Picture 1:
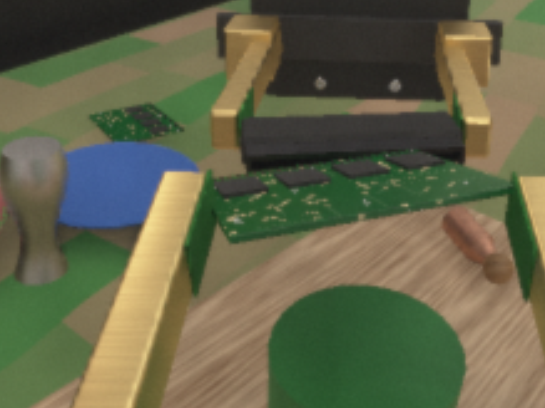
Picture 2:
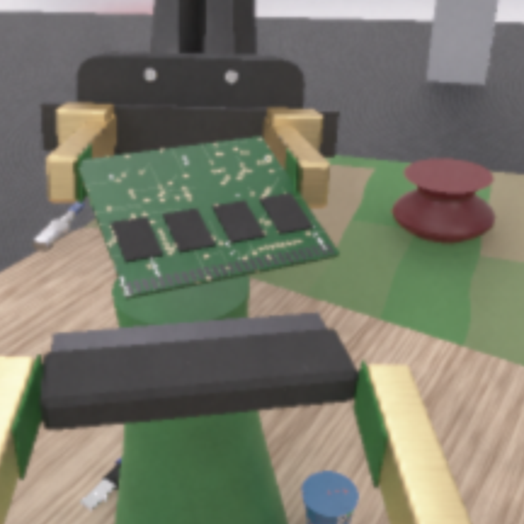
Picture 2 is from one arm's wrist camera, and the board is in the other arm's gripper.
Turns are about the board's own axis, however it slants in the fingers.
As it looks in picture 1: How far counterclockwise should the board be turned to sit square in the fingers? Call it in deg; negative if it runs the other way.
-5.3

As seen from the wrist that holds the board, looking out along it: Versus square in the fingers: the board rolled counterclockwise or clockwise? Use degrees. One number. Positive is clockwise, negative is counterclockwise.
-5.3

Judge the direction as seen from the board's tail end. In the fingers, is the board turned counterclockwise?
yes
